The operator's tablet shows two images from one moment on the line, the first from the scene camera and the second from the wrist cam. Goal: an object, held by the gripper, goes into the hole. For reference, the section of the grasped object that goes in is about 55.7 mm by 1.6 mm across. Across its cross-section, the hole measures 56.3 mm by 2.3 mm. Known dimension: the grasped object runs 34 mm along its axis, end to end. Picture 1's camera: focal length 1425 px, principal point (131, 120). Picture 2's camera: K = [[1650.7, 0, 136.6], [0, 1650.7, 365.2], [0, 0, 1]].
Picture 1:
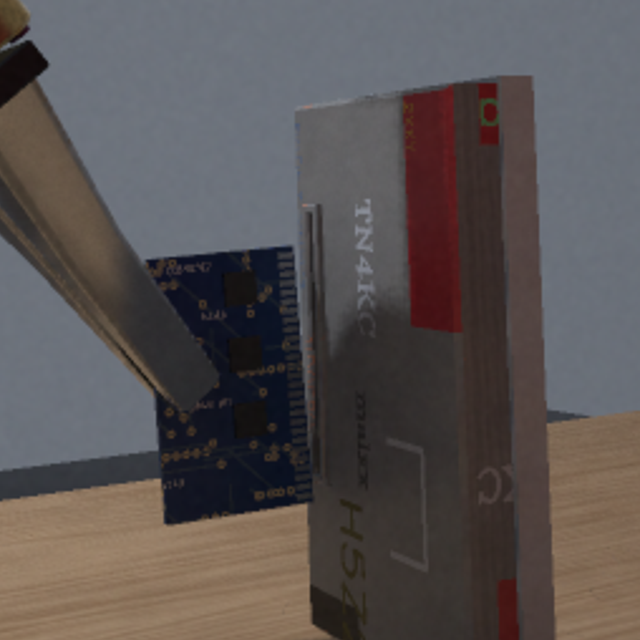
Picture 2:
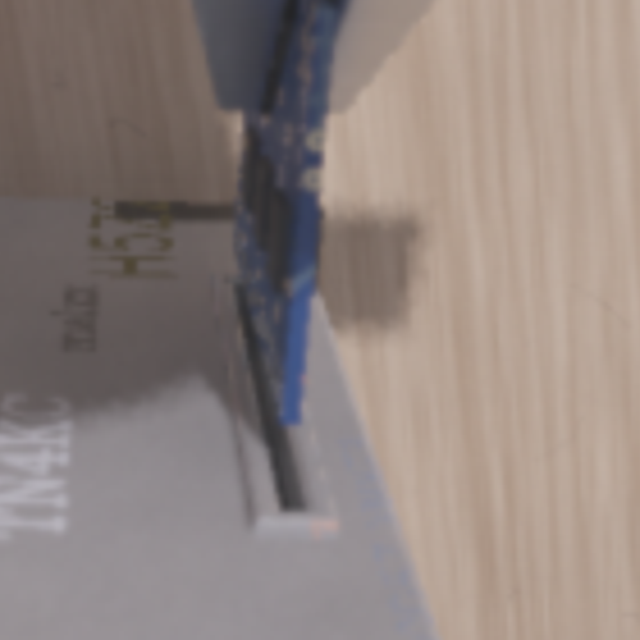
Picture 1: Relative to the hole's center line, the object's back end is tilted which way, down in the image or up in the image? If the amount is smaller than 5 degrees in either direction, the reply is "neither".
neither
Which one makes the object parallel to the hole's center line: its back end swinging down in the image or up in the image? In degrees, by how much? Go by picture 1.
Up, 2.8 degrees
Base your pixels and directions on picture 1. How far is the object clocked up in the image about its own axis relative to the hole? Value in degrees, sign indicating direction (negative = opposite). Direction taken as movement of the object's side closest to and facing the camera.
0.0
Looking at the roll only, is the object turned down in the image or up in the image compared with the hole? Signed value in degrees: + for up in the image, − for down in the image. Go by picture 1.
0.0
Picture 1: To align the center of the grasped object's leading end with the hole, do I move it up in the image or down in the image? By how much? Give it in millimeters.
Up, 6 mm
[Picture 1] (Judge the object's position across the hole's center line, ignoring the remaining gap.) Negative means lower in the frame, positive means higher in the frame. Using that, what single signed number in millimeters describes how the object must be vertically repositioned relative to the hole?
+6 mm
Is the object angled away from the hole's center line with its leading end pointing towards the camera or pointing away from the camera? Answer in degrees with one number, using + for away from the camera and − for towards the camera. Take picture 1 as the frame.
-1.5
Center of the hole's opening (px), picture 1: (312, 343)
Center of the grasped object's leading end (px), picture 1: (302, 373)
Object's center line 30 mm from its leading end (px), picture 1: (173, 389)
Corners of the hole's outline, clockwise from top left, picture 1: (306, 215), (310, 215), (319, 473), (314, 471)
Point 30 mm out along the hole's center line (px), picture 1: (185, 351)
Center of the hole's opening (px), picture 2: (264, 373)
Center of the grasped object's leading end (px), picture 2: (261, 324)
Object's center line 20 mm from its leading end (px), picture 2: (276, 122)
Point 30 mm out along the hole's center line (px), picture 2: (284, 61)
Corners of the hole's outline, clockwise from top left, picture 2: (232, 277), (252, 278), (308, 507), (280, 506)
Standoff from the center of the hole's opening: 3 mm
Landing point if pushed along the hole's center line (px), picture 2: (259, 349)
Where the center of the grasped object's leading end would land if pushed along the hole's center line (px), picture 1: (313, 372)
